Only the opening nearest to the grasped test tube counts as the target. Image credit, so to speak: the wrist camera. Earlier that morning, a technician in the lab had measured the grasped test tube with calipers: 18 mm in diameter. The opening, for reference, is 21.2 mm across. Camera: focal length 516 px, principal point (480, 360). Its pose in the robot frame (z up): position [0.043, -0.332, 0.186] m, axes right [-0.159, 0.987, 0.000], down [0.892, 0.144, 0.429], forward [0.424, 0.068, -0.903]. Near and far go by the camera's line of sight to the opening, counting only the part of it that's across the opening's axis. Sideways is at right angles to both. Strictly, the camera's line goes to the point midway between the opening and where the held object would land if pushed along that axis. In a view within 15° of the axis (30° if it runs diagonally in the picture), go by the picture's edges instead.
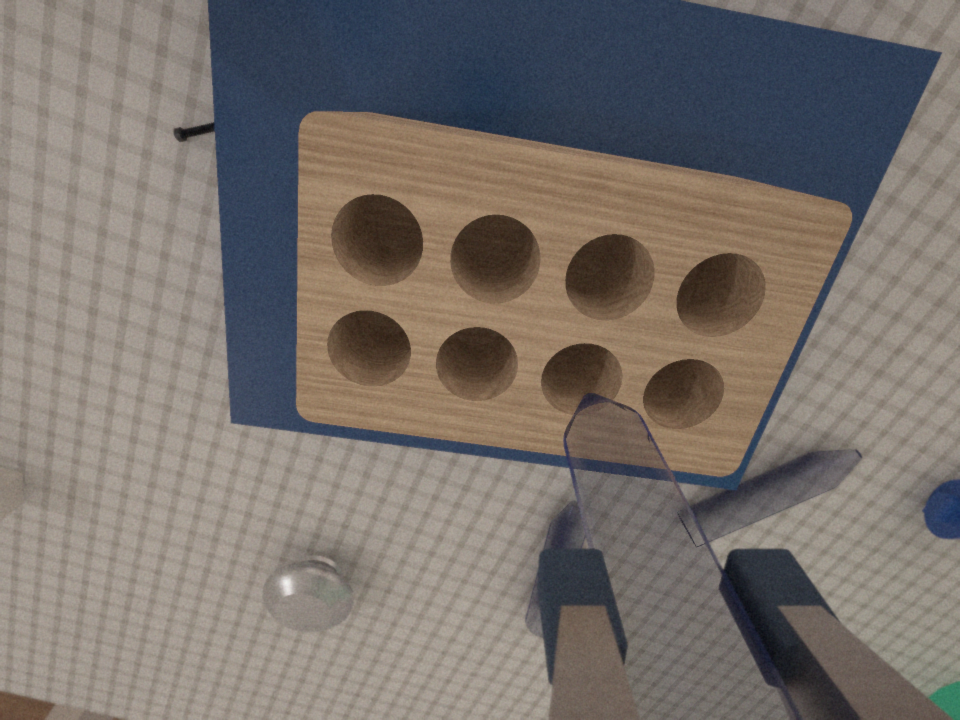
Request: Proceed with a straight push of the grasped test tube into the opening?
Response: Yes. It's lined up and straight, so push it straight in.
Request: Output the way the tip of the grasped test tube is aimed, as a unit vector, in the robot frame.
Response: [0.00, 0.00, -1.00]
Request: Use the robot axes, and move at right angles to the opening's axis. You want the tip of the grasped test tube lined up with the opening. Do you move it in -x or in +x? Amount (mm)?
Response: 0 mm
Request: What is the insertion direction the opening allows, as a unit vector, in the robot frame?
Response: [0.00, 0.00, -1.00]
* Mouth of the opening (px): (581, 380)
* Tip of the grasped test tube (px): (590, 400)
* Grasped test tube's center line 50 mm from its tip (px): (652, 562)
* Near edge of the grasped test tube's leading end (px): (587, 393)
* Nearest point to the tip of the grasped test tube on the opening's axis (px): (589, 400)
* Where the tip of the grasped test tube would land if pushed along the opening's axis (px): (582, 380)
